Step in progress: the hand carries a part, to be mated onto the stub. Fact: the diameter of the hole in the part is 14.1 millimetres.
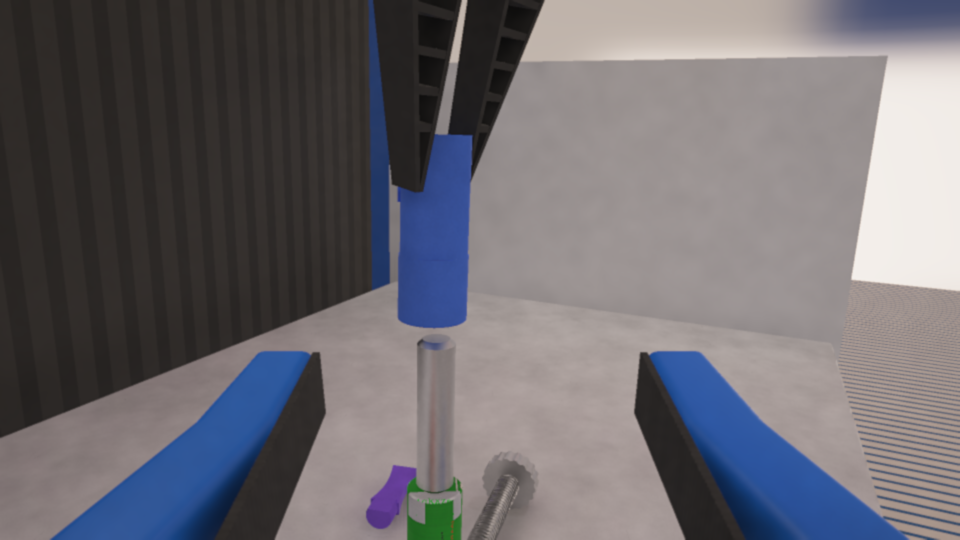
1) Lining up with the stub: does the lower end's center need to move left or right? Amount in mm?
Right, 1.6 mm

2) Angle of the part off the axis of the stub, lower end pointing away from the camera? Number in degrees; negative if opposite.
-1

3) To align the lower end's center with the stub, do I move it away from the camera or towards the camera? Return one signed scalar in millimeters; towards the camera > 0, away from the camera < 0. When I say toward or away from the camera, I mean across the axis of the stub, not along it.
1.4
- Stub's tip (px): (436, 338)
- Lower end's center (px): (432, 318)
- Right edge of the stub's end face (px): (450, 338)
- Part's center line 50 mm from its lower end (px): (435, 176)
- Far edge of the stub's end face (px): (436, 333)
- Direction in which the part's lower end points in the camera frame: [-0.04, 0.98, 0.21]
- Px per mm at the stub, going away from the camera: 0.9
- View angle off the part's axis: 74 degrees
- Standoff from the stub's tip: 7.1 mm
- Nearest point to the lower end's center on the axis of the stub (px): (436, 319)
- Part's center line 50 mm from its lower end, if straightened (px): (433, 176)
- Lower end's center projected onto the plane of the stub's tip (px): (432, 337)
